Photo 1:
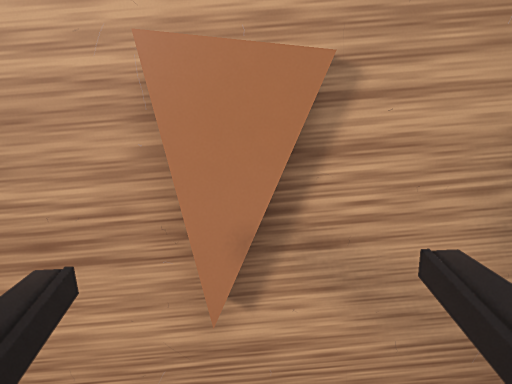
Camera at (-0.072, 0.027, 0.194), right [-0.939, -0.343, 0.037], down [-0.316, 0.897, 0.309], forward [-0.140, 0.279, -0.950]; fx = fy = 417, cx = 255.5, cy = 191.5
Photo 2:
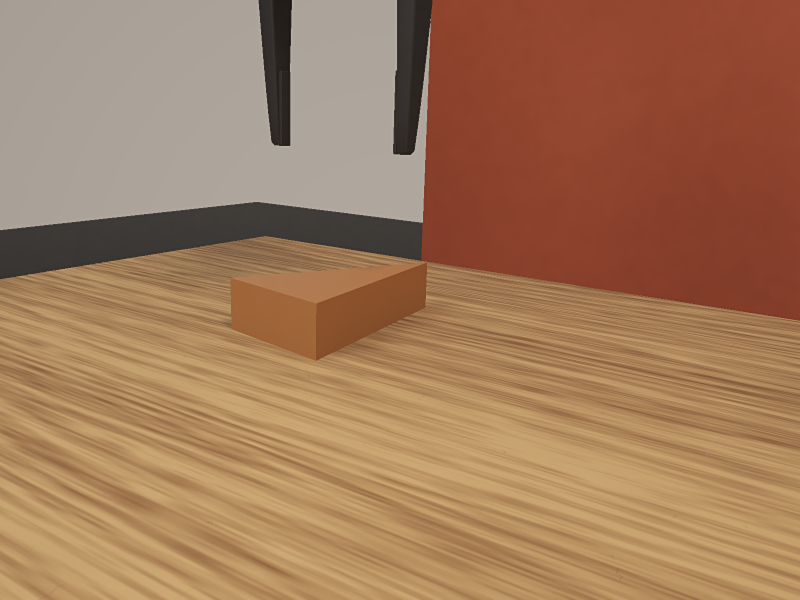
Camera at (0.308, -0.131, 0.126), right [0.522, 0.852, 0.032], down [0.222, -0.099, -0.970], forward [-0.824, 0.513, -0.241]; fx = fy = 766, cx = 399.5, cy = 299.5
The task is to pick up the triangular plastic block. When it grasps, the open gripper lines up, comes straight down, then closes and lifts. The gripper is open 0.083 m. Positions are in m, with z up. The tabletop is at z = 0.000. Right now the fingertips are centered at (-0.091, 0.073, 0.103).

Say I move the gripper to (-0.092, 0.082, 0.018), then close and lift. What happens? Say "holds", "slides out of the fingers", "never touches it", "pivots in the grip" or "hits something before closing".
holds

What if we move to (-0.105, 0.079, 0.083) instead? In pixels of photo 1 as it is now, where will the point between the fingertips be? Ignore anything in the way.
(286, 269)

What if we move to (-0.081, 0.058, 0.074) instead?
(231, 169)

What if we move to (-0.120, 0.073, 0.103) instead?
(356, 303)

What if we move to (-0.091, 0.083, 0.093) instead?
(236, 282)

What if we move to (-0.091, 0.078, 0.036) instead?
(241, 198)

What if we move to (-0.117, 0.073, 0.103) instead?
(347, 300)
